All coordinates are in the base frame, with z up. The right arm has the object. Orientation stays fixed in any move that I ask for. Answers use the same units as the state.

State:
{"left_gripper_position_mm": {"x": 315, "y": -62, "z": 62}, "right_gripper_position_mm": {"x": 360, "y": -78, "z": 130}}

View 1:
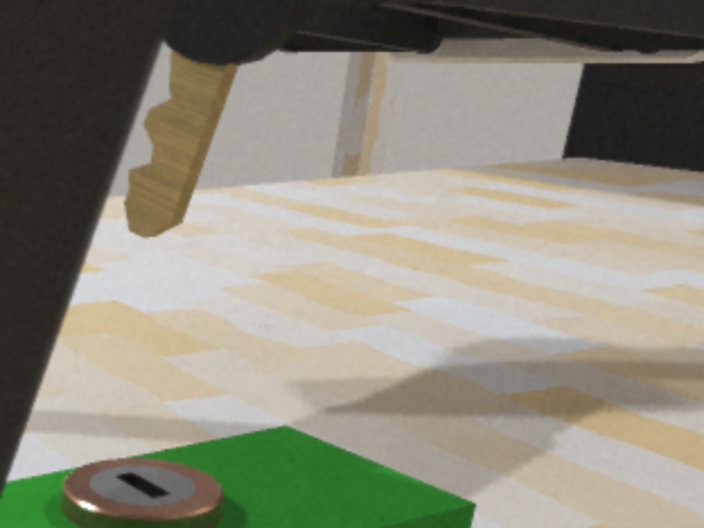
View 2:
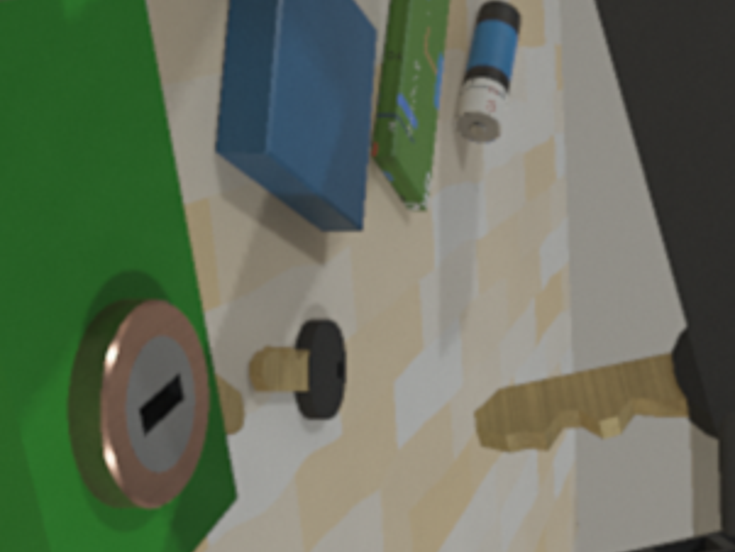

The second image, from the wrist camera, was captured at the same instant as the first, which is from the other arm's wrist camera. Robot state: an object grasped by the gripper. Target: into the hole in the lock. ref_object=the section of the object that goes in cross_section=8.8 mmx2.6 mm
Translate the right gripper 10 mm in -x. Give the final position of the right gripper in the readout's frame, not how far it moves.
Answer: {"x": 350, "y": -78, "z": 130}
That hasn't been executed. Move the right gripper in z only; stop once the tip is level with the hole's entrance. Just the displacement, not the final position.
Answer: {"x": 0, "y": 0, "z": -35}
